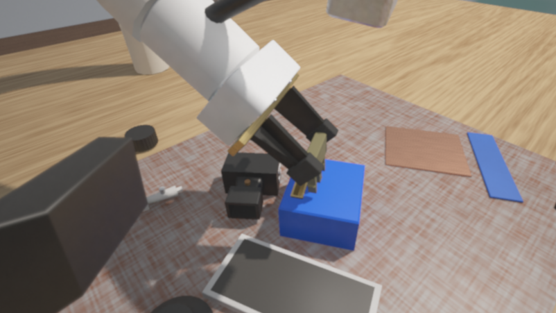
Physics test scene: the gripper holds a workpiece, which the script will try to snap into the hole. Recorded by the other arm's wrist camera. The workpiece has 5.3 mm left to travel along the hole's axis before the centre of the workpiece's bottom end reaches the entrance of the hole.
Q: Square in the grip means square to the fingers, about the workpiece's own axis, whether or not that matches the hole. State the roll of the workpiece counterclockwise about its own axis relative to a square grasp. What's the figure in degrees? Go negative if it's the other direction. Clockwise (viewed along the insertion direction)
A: 0
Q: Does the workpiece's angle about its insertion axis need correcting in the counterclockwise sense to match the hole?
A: Yes.
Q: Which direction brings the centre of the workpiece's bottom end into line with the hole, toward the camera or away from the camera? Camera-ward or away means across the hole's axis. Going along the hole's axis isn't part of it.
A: Away
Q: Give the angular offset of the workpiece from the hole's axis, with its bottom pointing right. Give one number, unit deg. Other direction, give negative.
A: 5
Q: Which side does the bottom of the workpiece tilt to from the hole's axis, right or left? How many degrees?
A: Right, 5°
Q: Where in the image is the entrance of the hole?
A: x=301, y=181
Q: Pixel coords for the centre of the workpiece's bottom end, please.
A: x=317, y=180
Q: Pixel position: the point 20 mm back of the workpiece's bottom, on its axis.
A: x=316, y=164
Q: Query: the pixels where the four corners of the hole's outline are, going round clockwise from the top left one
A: x=301, y=168, x=309, y=169, x=301, y=196, x=292, y=194
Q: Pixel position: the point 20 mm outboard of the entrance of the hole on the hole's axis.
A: x=301, y=165
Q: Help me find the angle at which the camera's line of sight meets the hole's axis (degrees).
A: 46°
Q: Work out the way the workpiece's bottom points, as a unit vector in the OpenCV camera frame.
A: [0.09, 0.79, 0.61]
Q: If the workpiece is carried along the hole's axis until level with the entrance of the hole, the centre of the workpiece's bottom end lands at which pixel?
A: x=317, y=184
